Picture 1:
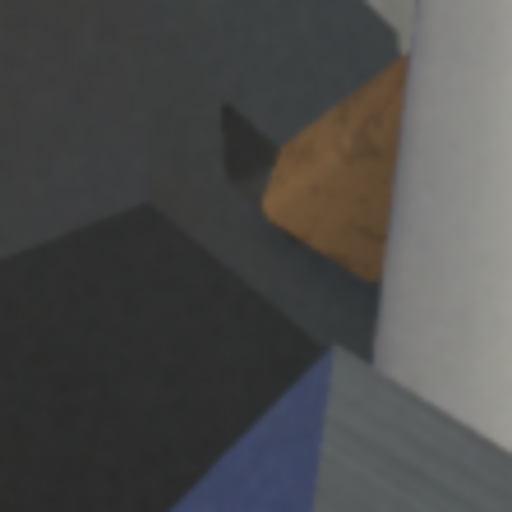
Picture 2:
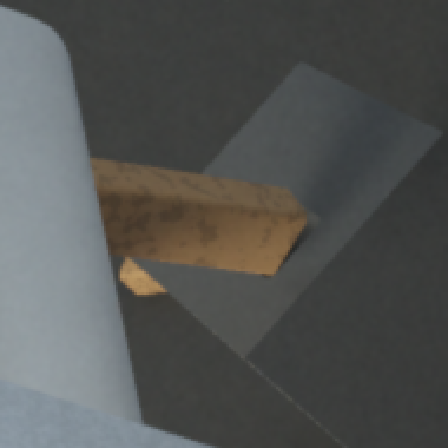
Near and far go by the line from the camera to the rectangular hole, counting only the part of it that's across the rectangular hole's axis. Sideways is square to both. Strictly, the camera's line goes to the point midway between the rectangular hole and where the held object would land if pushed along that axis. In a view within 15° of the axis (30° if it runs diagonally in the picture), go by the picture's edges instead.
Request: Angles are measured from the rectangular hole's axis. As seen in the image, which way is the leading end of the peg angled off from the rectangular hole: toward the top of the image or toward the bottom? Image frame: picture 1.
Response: bottom
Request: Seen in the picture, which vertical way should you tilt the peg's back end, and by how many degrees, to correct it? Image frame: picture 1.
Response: Down, 10°
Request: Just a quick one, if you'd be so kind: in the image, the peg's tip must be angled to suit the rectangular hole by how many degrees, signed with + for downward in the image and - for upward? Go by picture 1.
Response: -10°
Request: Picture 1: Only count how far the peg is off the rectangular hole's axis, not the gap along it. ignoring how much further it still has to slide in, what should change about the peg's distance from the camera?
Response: make it farther
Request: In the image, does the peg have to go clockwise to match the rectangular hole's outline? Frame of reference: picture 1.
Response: No.
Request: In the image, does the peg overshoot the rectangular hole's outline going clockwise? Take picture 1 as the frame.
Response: Yes.
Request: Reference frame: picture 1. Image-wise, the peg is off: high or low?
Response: Low
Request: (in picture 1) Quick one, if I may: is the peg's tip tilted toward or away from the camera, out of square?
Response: Away
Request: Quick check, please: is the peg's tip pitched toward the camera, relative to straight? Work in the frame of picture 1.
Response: No
